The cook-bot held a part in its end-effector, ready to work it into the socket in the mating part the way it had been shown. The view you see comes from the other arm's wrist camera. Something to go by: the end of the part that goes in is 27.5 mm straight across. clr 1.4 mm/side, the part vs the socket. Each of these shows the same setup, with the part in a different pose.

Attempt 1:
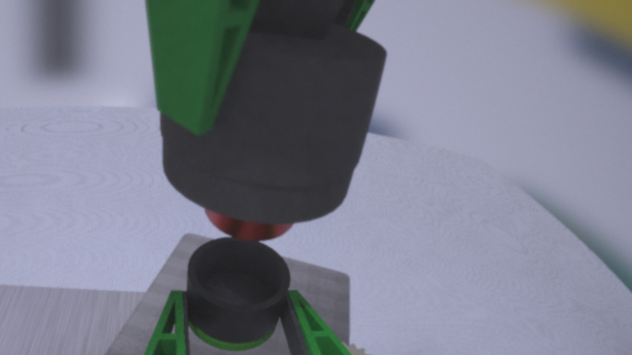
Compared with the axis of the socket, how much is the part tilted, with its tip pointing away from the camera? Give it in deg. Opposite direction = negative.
0

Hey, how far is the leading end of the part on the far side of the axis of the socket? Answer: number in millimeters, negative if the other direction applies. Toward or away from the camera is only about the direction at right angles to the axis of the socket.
0.0

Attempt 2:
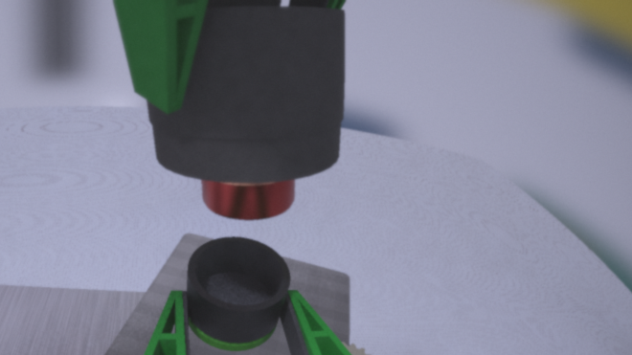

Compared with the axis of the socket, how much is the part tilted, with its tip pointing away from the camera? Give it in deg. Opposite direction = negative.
-9

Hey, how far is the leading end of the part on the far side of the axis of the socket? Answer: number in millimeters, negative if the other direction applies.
2.4

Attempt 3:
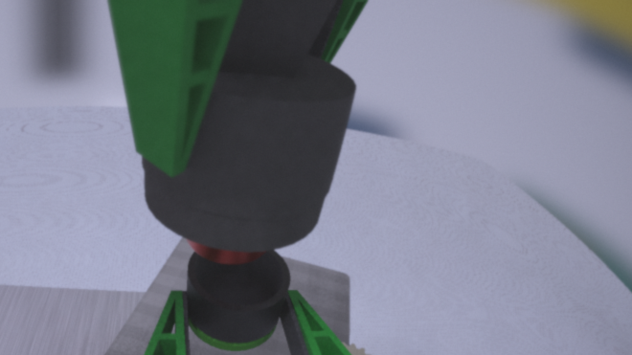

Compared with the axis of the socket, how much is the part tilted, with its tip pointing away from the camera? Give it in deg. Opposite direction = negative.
-1

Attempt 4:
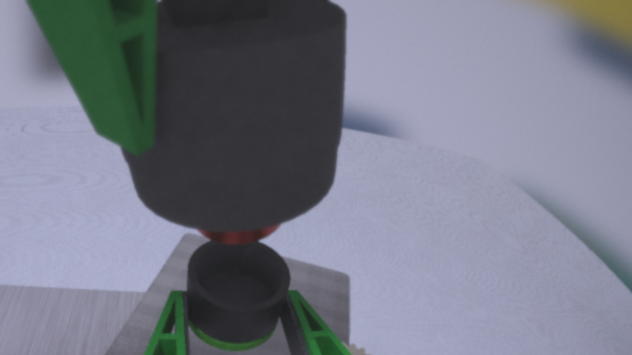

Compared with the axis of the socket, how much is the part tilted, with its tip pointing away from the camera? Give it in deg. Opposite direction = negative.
5

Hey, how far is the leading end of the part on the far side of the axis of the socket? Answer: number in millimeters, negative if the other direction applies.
-6.7

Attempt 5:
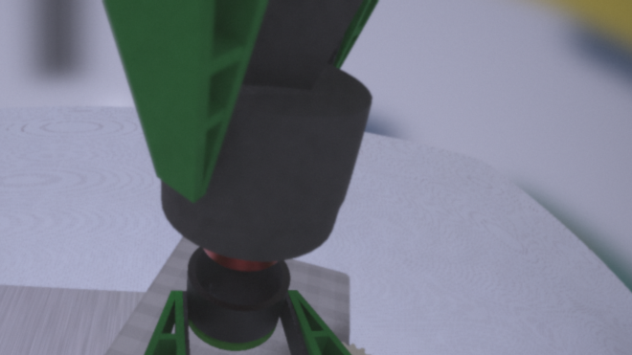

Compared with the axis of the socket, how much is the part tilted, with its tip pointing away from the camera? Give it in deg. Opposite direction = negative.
0

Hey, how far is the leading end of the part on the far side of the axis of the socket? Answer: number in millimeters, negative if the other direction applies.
0.3

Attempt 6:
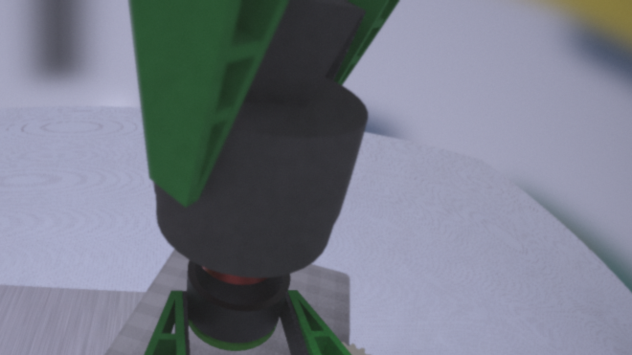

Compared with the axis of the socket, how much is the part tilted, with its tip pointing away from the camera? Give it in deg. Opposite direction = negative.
0

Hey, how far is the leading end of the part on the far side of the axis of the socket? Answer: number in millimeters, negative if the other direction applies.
-2.3
